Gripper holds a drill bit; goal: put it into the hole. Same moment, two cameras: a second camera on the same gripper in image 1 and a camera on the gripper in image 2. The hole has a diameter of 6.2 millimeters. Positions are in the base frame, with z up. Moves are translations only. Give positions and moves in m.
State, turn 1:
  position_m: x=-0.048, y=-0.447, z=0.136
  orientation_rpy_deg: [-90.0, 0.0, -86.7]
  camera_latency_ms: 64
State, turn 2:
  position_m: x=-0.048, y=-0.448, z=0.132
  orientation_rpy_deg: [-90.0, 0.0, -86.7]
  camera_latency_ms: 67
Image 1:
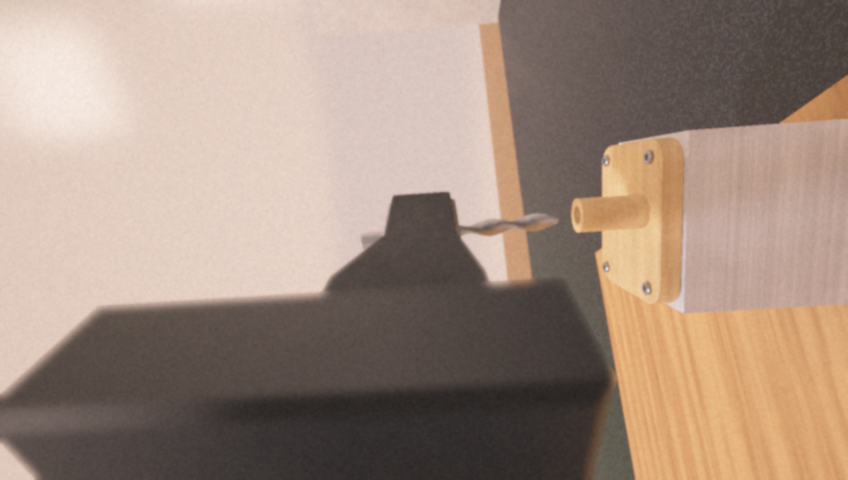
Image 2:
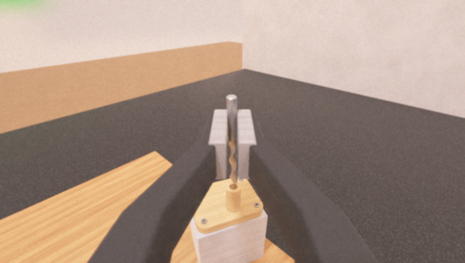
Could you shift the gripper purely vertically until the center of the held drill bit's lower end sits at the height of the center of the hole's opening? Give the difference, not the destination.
x=0.000, y=0.000, z=-0.008
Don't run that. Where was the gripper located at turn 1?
x=-0.048, y=-0.447, z=0.136
